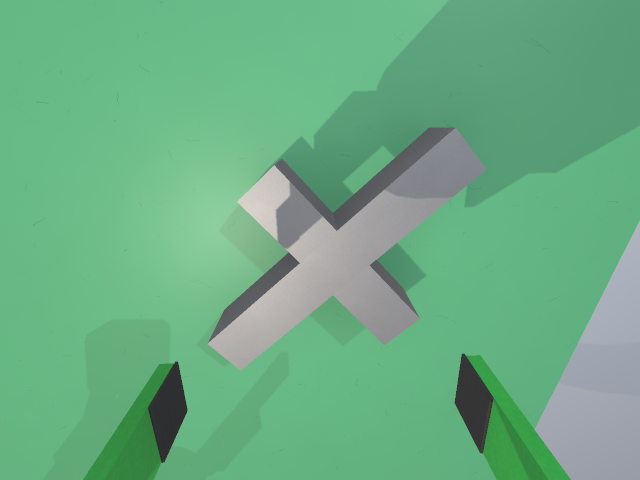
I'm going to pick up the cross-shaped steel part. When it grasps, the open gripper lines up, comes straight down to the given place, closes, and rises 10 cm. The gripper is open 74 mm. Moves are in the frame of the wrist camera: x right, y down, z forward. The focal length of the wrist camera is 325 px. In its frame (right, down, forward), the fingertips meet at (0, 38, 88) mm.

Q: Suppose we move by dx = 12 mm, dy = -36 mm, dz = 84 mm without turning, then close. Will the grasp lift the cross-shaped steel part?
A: Yes

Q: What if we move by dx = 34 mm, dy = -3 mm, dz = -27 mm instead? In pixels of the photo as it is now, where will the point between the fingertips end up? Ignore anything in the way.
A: (503, 428)

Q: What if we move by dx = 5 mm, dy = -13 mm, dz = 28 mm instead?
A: (334, 311)

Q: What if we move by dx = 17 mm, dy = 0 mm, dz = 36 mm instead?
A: (364, 341)

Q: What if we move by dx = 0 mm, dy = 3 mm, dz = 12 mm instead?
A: (320, 376)
